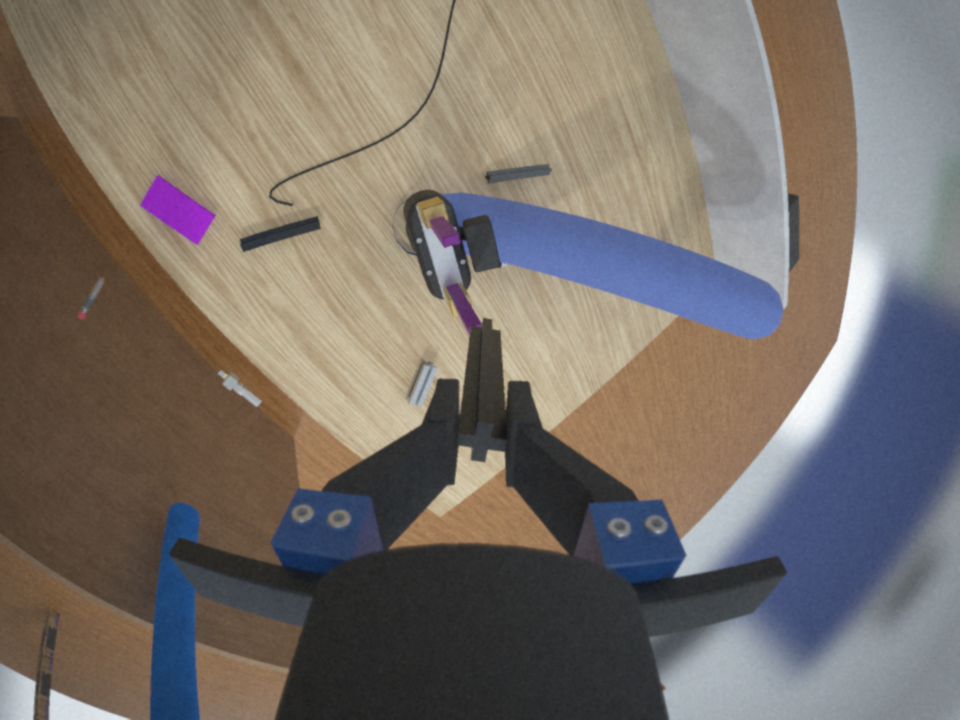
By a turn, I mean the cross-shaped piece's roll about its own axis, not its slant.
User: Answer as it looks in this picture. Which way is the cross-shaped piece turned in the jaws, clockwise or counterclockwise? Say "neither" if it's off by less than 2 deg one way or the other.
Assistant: Clockwise

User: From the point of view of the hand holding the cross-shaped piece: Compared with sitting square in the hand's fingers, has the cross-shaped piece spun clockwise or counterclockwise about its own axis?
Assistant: Clockwise

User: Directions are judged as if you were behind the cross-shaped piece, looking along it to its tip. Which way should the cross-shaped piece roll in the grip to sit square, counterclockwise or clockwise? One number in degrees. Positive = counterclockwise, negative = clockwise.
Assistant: 8

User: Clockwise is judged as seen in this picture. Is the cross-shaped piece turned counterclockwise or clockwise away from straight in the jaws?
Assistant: Clockwise
